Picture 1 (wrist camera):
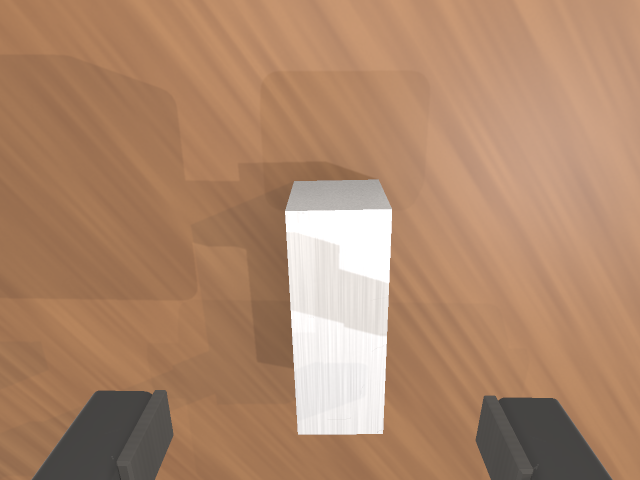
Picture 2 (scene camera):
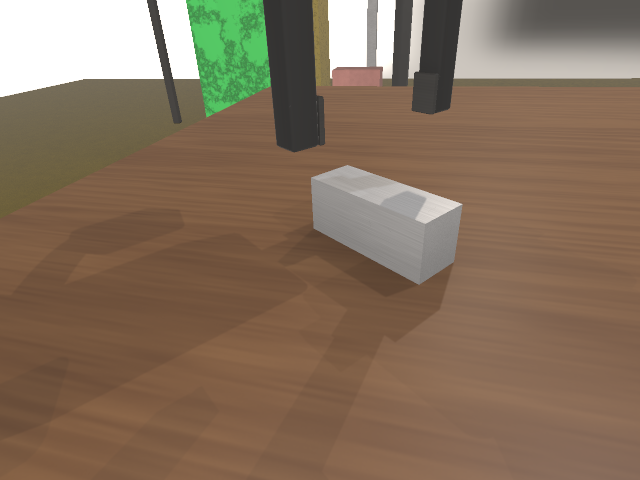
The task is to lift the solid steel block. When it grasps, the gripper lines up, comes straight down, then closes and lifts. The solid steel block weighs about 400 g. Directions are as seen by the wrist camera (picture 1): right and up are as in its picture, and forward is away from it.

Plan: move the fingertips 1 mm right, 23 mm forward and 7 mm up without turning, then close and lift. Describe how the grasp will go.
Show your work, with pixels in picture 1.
Open fingertips: [205, 348] and [448, 351]
Their height above the table: 35 mm
Way in: clear.
Between the pads: nothing. They close 6 mm short of it.
Answer: The fingers miss it, and close on air.
